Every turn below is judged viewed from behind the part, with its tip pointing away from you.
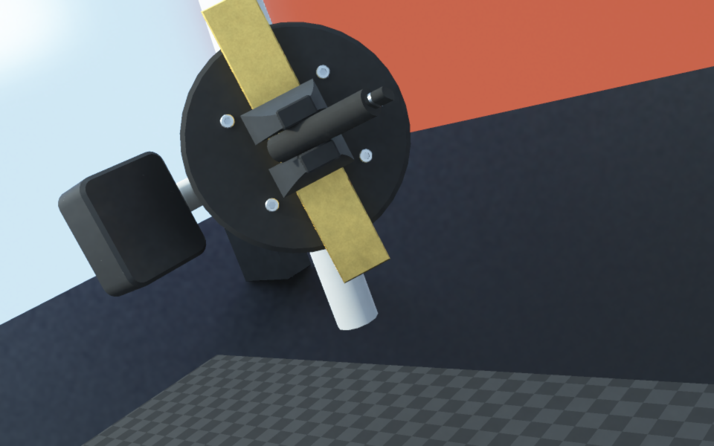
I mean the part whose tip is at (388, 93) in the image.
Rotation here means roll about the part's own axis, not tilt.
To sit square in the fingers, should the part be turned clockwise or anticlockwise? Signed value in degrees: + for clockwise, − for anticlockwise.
32
